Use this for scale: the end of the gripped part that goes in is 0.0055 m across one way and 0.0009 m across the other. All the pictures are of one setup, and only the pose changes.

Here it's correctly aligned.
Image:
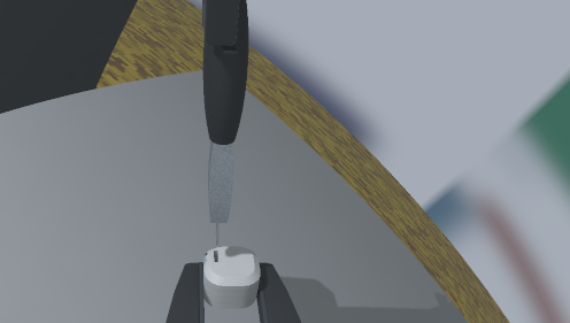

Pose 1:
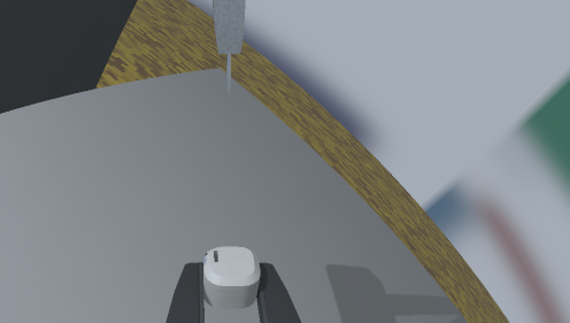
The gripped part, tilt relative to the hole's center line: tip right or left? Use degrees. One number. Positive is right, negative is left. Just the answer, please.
2
